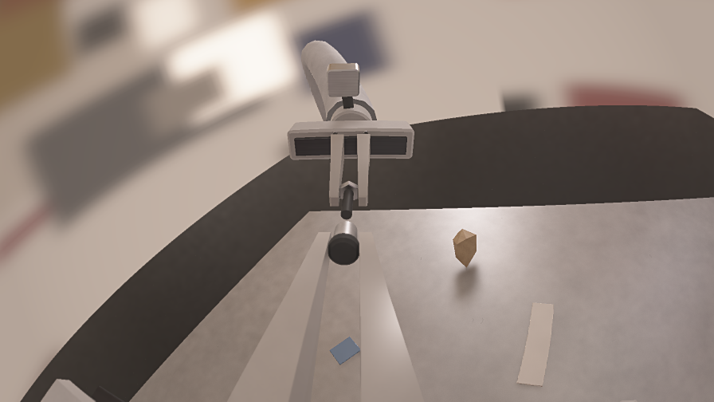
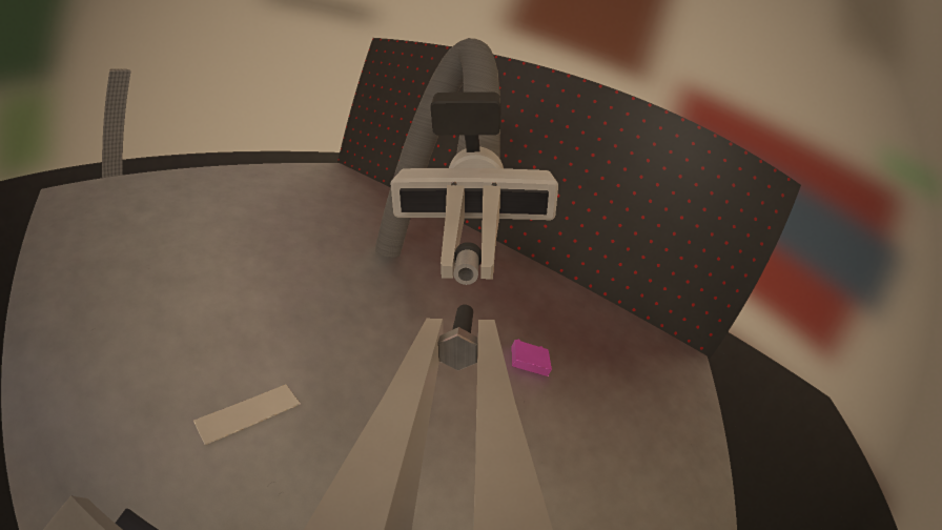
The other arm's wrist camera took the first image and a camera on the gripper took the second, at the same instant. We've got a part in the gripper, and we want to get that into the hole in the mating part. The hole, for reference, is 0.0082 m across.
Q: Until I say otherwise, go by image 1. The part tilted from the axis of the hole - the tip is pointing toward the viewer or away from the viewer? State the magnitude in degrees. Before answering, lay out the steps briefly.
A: Tip at x=346, y=214
30 mm back along its center line: x=348, y=192
If it were straight, that would be at x=348, y=199
The difference has a component of 7.3 px toward the viewer
At about 1.22 px/mm, that's 7.3 / 1.22 = 6.0 mm
Its back end leans asin(6.0 / 30) = 12° that way, so its tip points away from the viewer
Final answer: 12° away

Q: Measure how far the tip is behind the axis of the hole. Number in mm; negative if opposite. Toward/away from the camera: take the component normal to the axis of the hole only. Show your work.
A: Image 1: tip at x=346, y=214, hole at x=346, y=231
Image 2: tip at x=465, y=312, hole at x=465, y=274
Let g be the gap along the axis, d the offset away from image 1's camera, and s the offset to the right in image 1
s ≈ -1.2 mm
In image 1 it looks 11.1 mm out along the axis: 0.45 g - 0.89 d - 0.01 s = 11.1
In image 2 it looks 17.2 mm out along the axis: 0.53 g + 0.82 d + 0.21 s = 17.2
Solving: g = 29.3 mm, d = 2.4 mm
Final answer: +2.4
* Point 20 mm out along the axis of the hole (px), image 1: x=347, y=217
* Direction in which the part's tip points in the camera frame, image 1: [-0.03, 0.52, -0.85]
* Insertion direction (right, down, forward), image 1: [-0.02, 0.34, -0.94]
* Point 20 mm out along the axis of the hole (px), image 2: x=463, y=296
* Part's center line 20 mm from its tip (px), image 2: x=461, y=333
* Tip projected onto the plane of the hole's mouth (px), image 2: x=468, y=278
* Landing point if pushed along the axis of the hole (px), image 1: x=343, y=234

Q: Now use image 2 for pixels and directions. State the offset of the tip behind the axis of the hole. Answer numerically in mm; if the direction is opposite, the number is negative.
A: +2.0

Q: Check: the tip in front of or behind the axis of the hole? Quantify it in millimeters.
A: 2.0 mm behind
